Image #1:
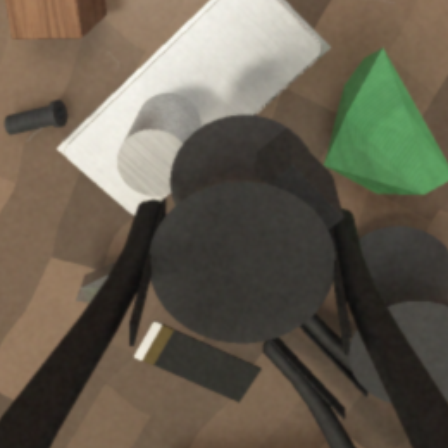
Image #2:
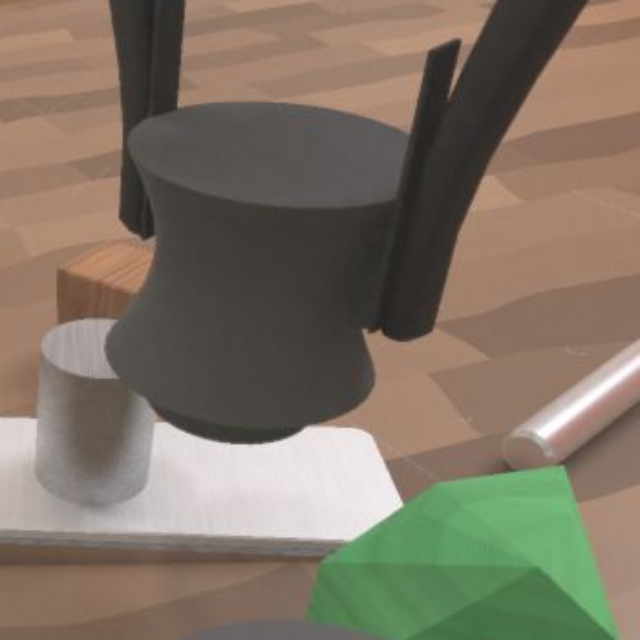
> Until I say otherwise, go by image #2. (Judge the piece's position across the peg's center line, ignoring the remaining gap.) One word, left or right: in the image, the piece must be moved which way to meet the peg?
left
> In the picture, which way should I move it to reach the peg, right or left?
left
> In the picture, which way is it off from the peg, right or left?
right
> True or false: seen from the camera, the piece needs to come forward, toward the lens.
False
